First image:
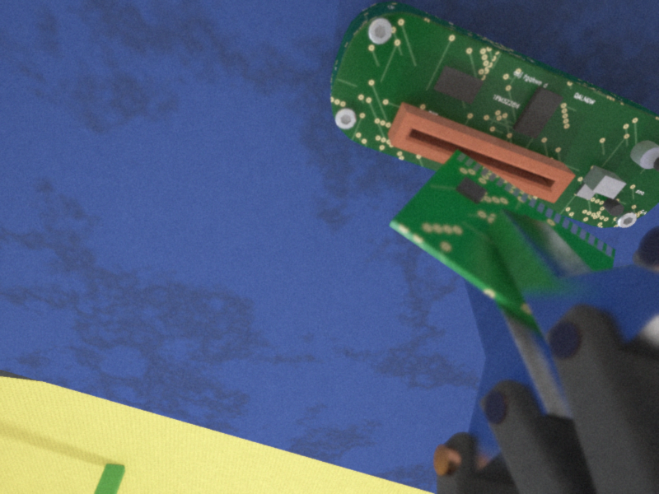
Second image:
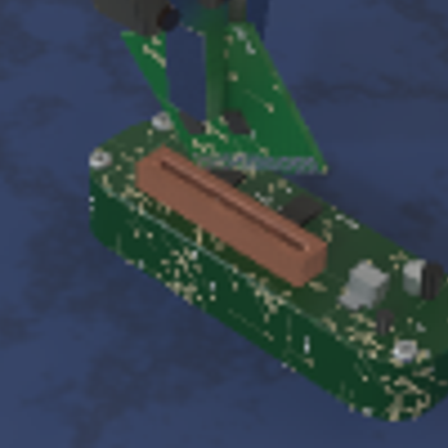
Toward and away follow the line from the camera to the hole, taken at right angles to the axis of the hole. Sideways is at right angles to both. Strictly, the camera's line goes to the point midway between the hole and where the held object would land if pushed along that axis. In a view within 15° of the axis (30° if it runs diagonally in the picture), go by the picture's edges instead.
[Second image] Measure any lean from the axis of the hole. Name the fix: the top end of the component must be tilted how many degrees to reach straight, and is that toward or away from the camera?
10 degrees toward the camera
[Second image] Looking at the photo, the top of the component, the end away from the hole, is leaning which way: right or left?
left
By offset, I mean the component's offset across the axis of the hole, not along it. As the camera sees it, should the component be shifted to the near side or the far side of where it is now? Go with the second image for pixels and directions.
the far side
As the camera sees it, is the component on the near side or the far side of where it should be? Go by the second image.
the near side
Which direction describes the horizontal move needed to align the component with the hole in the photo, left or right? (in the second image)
Left
